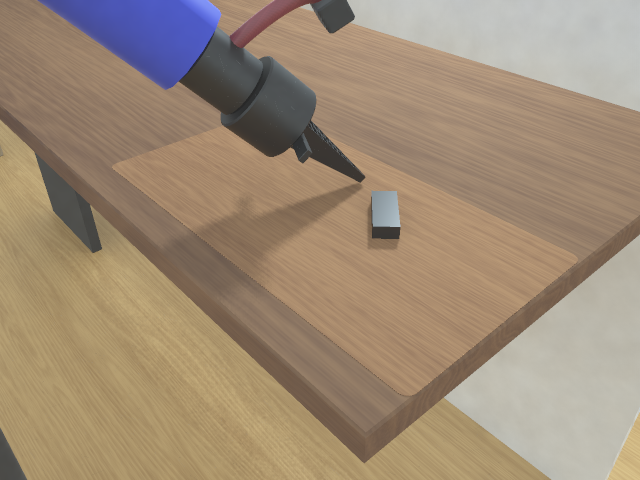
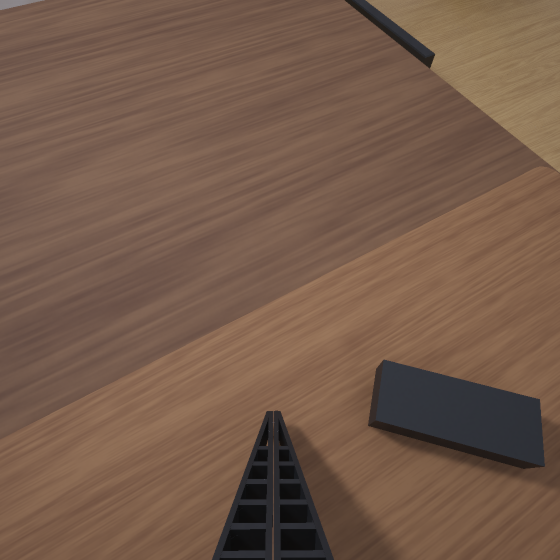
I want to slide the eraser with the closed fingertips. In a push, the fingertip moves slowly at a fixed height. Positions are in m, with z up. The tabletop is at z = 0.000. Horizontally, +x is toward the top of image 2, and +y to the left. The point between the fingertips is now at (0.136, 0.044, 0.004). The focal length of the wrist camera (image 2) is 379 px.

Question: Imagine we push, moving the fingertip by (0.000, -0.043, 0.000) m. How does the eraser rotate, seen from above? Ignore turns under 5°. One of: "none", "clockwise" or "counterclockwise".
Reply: none
